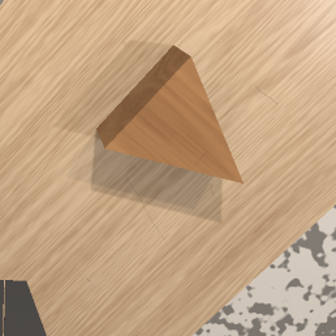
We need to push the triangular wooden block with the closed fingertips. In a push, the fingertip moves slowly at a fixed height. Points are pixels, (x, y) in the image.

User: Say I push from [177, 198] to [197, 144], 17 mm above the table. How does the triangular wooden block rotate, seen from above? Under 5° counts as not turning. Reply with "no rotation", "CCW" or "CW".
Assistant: CCW
